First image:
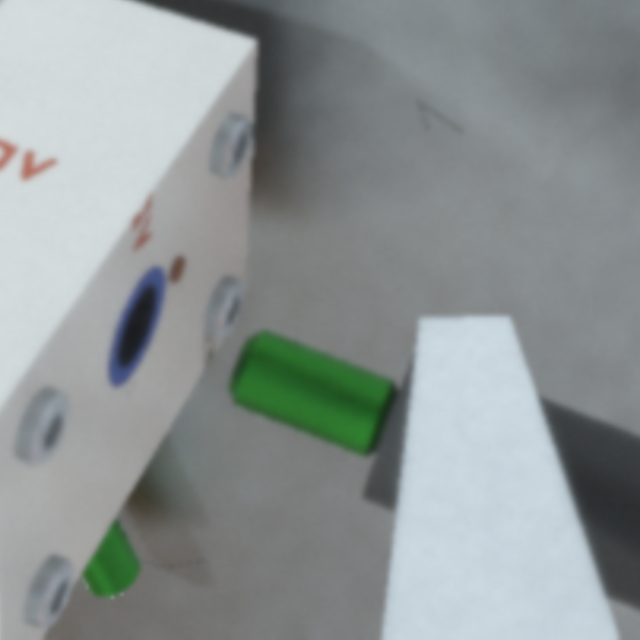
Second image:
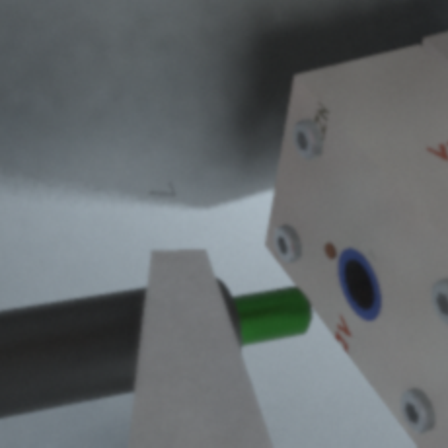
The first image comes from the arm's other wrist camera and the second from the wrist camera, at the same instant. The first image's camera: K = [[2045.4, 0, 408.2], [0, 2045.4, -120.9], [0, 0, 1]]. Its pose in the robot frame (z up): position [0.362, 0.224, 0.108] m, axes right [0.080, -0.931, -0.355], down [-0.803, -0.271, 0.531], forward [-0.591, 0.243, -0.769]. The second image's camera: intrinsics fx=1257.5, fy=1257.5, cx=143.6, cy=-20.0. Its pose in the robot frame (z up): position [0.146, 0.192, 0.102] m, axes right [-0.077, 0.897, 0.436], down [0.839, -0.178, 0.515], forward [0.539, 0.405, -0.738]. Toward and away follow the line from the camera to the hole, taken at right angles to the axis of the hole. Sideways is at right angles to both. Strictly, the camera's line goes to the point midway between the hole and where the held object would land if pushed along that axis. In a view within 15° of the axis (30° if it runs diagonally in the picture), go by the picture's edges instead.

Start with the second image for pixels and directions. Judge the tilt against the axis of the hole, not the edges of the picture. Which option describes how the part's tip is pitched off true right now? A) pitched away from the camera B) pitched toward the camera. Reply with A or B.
A
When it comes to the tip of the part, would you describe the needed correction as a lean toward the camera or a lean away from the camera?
Toward
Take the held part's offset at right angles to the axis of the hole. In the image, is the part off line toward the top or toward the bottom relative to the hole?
Toward the bottom
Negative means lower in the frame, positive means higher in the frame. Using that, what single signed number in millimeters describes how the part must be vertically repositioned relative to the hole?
+0.7 mm
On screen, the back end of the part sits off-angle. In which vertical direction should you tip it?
Down
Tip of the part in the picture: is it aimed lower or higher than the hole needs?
lower
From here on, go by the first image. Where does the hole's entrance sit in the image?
[137, 326]
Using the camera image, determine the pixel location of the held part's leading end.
[239, 362]
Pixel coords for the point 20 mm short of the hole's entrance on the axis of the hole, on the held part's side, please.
[407, 423]
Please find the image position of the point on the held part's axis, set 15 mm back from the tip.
[446, 445]
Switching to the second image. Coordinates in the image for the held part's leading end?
[303, 309]
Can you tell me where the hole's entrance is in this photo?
[359, 284]
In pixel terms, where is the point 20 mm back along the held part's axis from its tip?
[144, 337]
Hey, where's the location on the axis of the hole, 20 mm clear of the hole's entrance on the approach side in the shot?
[209, 334]
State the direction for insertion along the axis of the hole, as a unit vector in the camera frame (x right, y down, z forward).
[0.90, -0.18, 0.41]
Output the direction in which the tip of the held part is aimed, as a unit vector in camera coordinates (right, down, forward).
[0.90, -0.04, 0.43]
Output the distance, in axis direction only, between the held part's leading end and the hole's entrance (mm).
7.9
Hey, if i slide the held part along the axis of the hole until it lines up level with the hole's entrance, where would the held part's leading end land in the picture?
[360, 290]
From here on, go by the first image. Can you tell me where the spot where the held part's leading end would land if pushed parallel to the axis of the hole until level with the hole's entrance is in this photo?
[134, 325]
